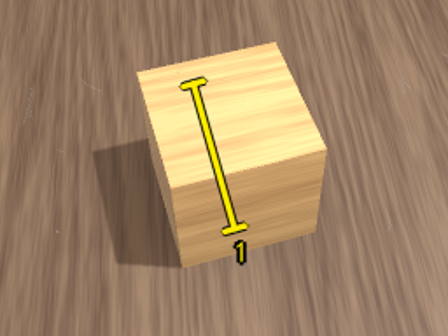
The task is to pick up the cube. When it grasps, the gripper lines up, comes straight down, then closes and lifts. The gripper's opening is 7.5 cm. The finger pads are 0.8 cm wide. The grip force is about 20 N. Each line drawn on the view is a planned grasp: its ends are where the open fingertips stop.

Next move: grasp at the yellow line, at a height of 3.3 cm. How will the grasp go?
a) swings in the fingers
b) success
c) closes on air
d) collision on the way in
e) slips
b
